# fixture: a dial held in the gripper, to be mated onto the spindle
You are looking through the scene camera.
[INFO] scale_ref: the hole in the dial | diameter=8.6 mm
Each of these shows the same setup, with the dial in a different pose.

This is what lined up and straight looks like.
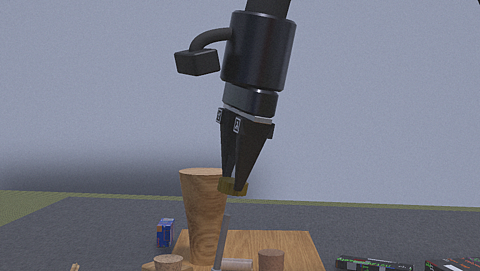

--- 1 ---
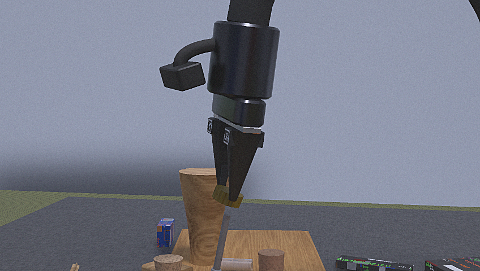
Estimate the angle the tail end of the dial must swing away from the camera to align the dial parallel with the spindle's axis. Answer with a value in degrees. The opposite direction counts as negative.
0
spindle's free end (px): [227, 214]
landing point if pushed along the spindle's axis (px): [223, 214]
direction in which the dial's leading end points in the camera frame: [-0.37, 0.92, 0.12]

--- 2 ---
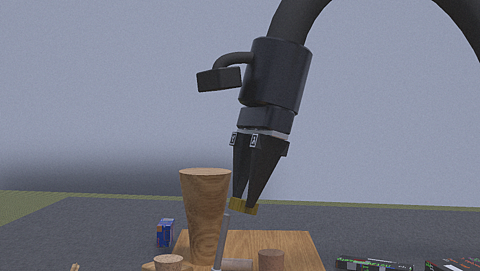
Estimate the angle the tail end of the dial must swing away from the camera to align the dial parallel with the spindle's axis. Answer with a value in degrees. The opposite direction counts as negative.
-12
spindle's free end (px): [227, 214]
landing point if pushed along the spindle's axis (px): [241, 215]
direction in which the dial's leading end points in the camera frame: [-0.25, 0.97, -0.07]

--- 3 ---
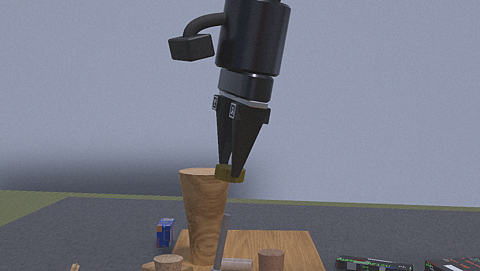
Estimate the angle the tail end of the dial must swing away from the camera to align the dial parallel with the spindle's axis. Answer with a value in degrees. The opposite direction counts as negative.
0
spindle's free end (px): [227, 214]
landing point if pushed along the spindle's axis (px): [221, 214]
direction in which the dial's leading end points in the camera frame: [-0.17, 0.98, 0.13]

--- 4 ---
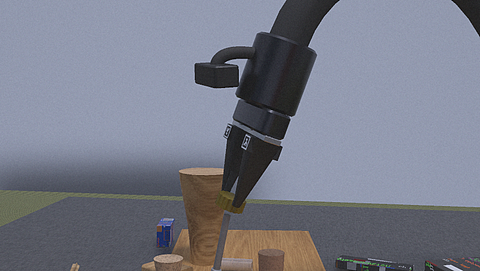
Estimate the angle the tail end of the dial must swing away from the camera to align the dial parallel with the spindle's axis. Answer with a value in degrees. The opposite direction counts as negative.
1
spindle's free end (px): [227, 214]
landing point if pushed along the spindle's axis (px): [227, 213]
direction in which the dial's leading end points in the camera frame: [-0.35, 0.92, 0.15]

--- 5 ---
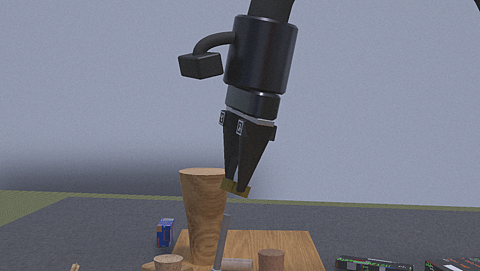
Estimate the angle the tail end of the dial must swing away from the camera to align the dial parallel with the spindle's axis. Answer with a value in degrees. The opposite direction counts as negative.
-12
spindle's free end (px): [227, 214]
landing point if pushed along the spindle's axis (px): [229, 212]
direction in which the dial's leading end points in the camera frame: [-0.34, 0.94, -0.07]

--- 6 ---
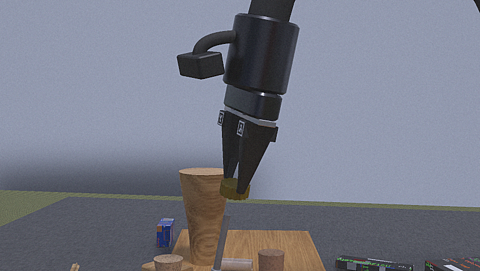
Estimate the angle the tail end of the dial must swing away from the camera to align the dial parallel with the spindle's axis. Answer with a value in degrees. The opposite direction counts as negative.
10
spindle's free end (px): [227, 214]
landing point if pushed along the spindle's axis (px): [229, 214]
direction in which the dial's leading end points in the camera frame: [-0.14, 0.95, 0.29]

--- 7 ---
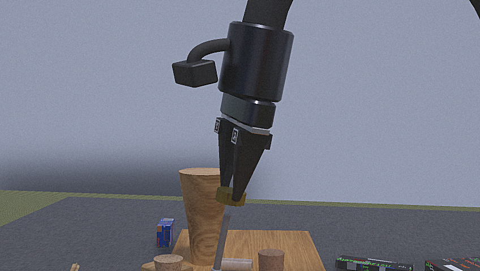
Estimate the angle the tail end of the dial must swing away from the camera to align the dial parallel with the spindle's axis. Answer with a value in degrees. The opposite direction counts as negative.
0
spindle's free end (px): [227, 214]
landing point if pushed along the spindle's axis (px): [227, 214]
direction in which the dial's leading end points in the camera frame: [-0.19, 0.97, 0.13]
